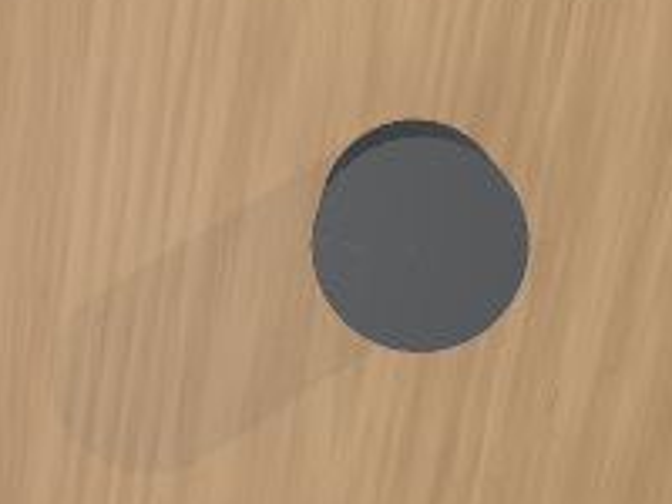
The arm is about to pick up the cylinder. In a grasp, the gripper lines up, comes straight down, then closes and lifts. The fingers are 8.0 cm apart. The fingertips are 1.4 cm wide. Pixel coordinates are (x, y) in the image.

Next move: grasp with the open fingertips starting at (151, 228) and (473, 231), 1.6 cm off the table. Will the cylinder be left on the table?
Yes
